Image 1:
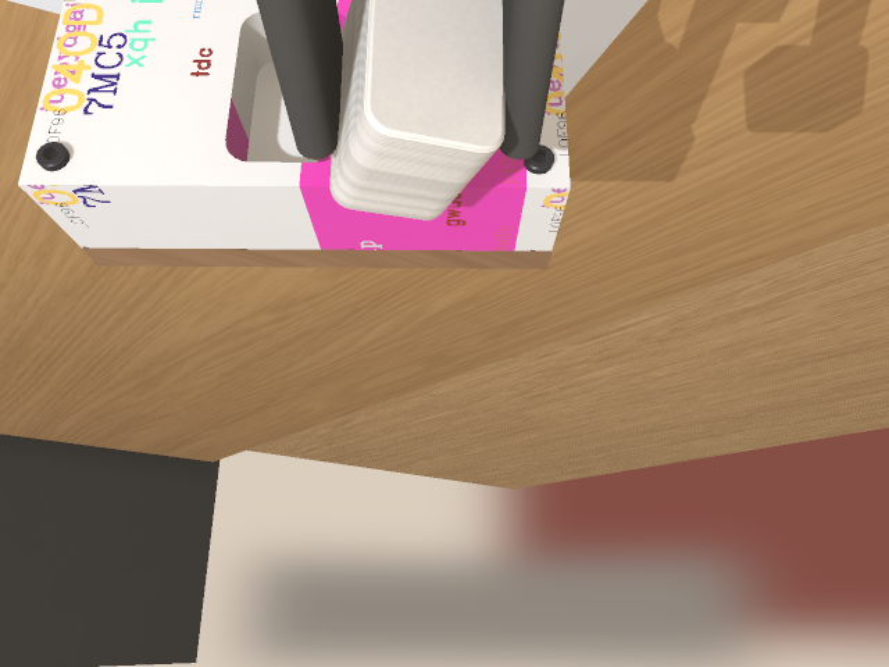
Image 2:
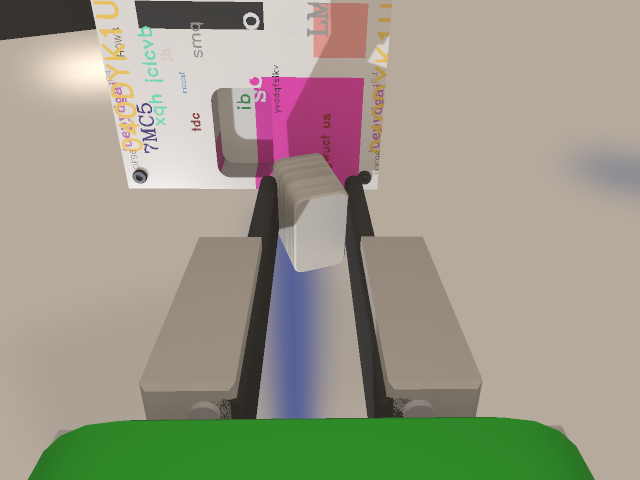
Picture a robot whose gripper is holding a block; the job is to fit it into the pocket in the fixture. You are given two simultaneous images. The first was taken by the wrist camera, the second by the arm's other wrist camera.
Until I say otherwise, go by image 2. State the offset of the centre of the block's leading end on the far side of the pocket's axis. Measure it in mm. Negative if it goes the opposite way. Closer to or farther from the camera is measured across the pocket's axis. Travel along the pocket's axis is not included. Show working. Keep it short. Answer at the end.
Image 2: leading end at [298, 192], pocket at [243, 134]
Image 1: leading end at [391, 124], pocket at [290, 83]
Let g be the gap along the axis, d the offset away from image 2's camera, and s the offset to the right in image 2
s ≈ 23.2 mm
In image 2 it looks 14.1 mm out along the axis: 0.38 g + 0.91 d - 0.14 s = 14.1
In image 1 it looks -9.9 mm out along the axis: 0.66 g - 0.67 d - 0.35 s = -9.9
Solving: g = 11.7 mm, d = 14.2 mm
Answer: 14.2

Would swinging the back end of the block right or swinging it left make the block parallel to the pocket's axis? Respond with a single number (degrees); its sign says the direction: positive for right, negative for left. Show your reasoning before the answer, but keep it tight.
Leading end at [298, 192]
20 mm back along its center line: [315, 224]
If it were straight, that would be at [296, 219]
The difference has a component of 19.5 px right
At about 2.9 px/mm, that's 19.5 / 2.9 = 6.7 mm
Its back end leans asin(6.7 / 20) = 20° that way, so its leading end points left
Answer: -20

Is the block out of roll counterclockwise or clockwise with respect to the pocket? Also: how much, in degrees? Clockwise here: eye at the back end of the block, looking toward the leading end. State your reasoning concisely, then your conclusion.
Across its leading end, its midline runs from [275, 196] to [320, 188]
Matched to the pocket, that would run from [275, 196] to [320, 188]
So it's rolled about 0°
Answer: 0 deg

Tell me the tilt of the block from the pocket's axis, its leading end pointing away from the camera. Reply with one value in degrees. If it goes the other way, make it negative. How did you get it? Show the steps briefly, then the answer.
Leading end at [298, 192]
20 mm back along its center line: [315, 224]
If it were straight, that would be at [296, 219]
The difference has a component of 3.6 px away from the camera
At about 2.51 px/mm, that's 3.6 / 2.51 = 1.4 mm
Its back end leans asin(1.4 / 20) = 4° that way, so its leading end points toward the camera
Answer: -4
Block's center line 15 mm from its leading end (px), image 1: [416, 75]
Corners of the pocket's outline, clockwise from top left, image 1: [242, 10], [353, 11], [342, 162], [222, 161]
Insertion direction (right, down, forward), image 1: [0.00, 0.36, 0.93]
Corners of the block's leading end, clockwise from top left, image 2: [274, 160], [321, 152], [319, 220], [276, 229]
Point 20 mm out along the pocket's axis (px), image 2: [237, 156]
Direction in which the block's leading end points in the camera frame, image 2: [-0.33, -0.61, 0.72]
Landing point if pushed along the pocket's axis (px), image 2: [298, 178]
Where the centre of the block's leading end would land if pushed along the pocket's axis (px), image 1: [395, 164]
